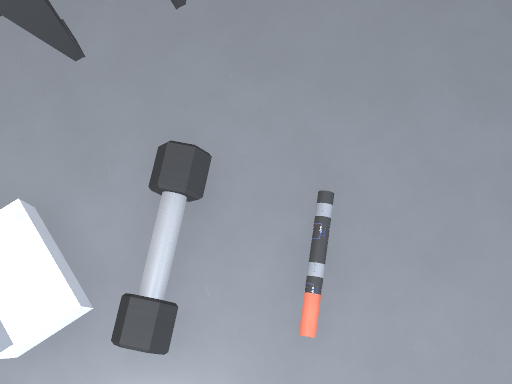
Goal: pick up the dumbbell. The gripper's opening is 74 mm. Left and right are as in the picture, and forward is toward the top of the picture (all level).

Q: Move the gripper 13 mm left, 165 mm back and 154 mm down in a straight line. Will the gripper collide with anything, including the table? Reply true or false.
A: false
